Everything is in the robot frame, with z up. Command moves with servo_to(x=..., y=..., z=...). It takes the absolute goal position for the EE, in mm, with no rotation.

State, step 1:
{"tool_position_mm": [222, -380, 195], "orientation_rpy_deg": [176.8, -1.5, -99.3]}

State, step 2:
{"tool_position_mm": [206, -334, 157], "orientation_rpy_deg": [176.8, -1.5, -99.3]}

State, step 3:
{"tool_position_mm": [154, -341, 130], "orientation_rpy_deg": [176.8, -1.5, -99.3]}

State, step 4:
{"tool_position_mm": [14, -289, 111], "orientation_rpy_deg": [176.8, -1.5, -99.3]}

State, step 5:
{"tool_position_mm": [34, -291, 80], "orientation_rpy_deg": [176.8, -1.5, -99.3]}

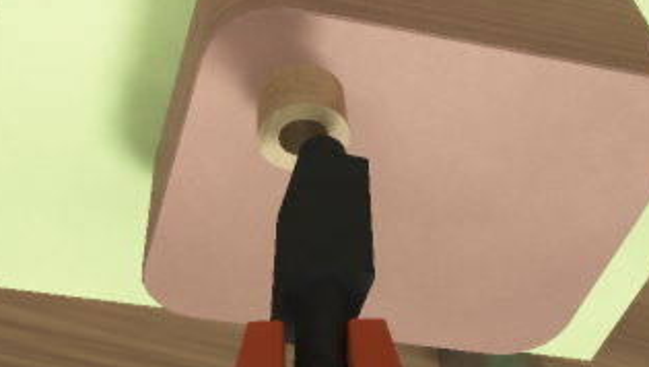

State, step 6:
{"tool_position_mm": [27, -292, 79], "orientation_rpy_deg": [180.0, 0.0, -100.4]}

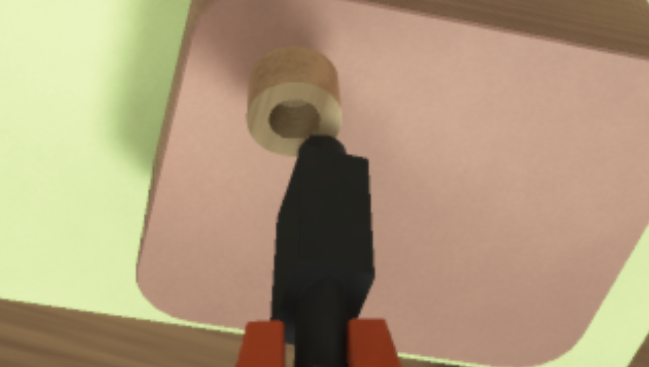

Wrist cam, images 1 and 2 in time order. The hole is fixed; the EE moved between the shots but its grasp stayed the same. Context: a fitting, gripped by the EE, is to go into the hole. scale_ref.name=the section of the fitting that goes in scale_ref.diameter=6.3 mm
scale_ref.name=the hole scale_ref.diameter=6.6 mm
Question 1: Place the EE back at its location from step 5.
servo_to(x=34, y=-291, z=80)

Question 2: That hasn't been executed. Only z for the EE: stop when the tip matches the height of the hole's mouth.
servo_to(x=27, y=-292, z=77)
